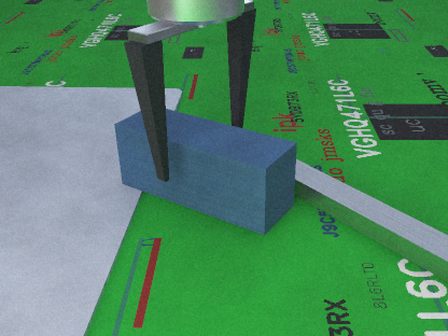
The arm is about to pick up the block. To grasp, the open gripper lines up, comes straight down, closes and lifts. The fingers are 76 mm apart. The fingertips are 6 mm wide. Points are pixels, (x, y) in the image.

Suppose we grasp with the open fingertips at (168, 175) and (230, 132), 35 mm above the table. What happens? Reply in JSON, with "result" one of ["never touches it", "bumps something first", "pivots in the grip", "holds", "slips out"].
{"result": "holds"}
